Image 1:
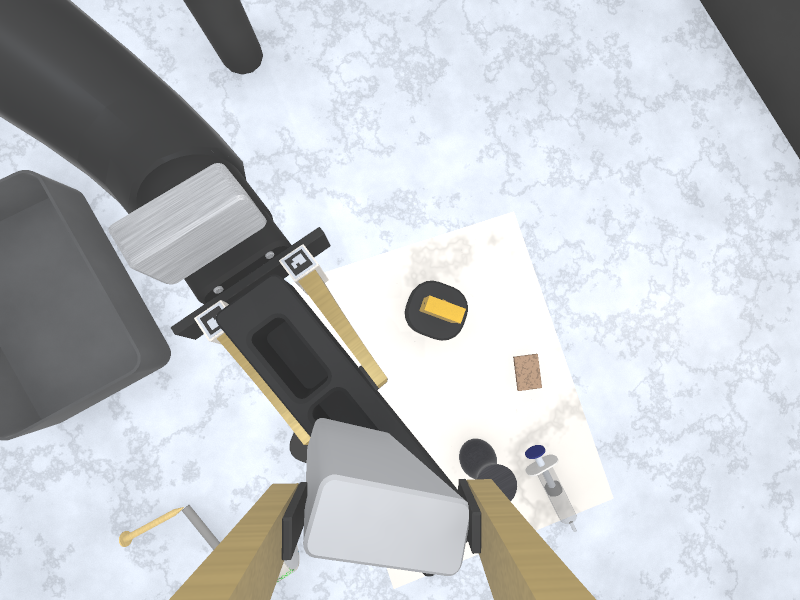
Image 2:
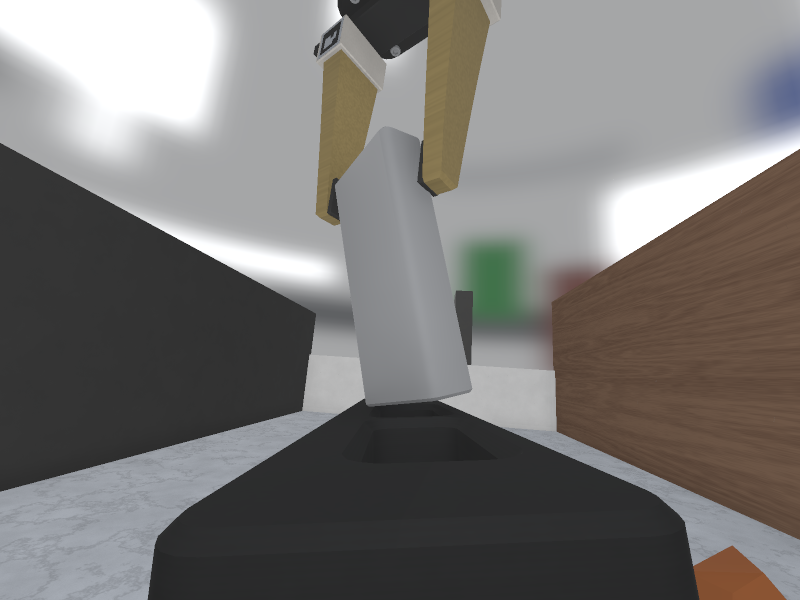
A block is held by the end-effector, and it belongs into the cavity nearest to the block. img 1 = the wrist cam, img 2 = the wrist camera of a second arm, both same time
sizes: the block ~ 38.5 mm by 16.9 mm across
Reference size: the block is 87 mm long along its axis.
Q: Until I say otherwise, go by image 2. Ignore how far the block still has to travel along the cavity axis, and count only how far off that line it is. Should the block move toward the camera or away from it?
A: toward
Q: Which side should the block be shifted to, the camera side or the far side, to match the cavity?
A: The camera side, 4 mm.
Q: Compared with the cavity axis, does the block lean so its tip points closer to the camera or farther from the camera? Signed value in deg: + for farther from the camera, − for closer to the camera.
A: +0.5
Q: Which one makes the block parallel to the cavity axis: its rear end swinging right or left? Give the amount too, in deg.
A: Right, 8.6 degrees
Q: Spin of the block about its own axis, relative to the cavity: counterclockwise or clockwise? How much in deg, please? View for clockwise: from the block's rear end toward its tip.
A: Counterclockwise, 34.9 degrees
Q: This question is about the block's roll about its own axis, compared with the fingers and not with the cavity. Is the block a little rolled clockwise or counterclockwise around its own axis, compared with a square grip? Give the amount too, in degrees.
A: Clockwise, 14.8 degrees
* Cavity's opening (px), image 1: x=349, y=432
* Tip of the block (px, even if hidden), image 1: x=350, y=443
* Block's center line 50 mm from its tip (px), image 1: x=367, y=476
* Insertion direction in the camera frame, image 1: [-0.16, 0.09, 0.98]
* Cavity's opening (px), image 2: x=408, y=409
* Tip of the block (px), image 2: x=415, y=399
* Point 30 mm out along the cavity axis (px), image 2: x=406, y=314
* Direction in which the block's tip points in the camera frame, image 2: [0.17, 0.96, -0.22]
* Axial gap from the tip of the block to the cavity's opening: 3 mm
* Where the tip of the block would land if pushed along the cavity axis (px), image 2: x=415, y=408
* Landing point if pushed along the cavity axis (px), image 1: x=350, y=441
